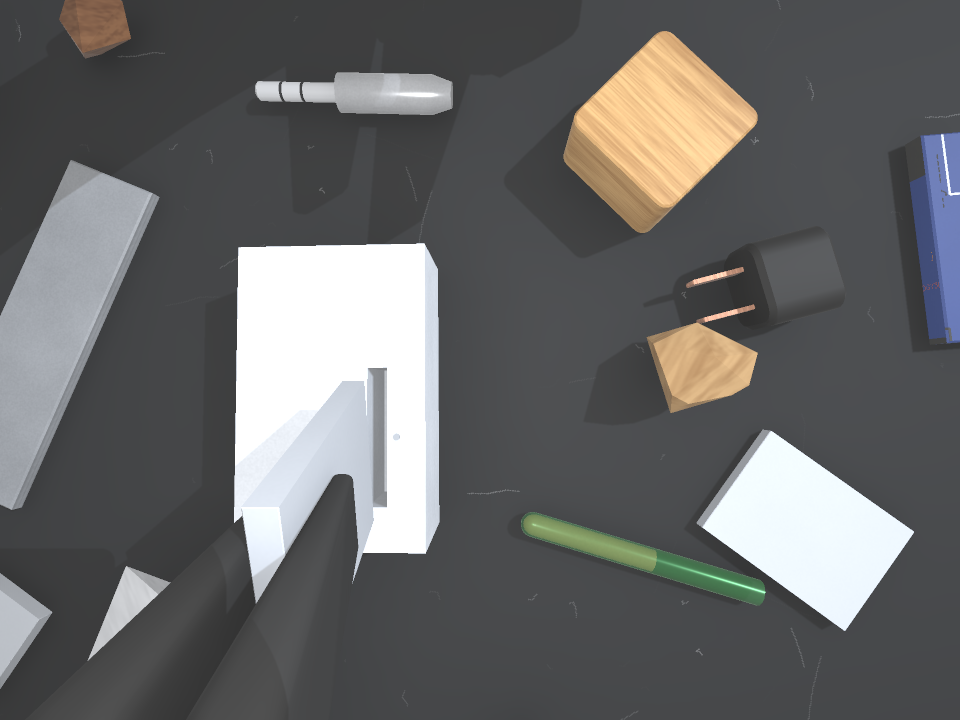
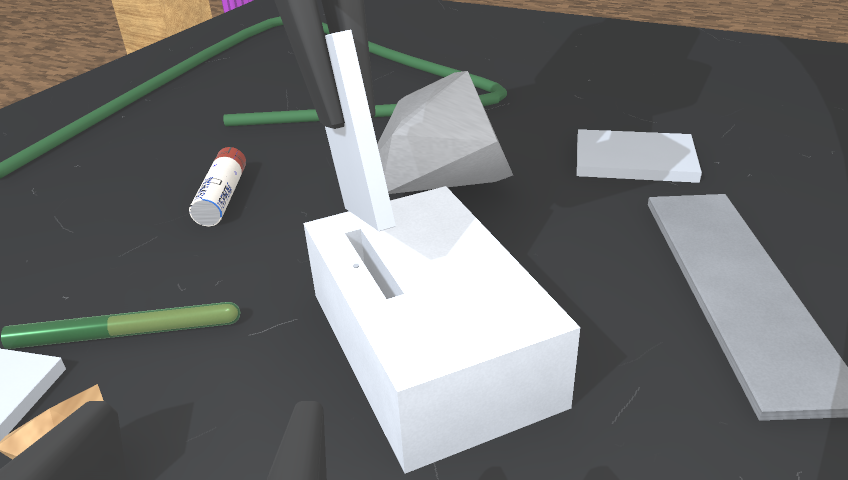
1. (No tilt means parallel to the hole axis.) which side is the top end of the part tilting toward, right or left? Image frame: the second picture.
left
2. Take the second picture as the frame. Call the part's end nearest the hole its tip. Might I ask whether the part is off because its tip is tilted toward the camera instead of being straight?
Yes
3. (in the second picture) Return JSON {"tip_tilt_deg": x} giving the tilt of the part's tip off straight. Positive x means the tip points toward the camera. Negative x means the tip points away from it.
{"tip_tilt_deg": 18}
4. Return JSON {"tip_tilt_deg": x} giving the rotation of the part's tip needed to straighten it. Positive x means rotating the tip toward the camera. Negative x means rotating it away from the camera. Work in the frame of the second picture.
{"tip_tilt_deg": -18}
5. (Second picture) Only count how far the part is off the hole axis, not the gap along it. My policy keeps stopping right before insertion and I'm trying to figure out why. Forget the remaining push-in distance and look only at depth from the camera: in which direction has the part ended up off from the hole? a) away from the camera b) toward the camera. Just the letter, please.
a
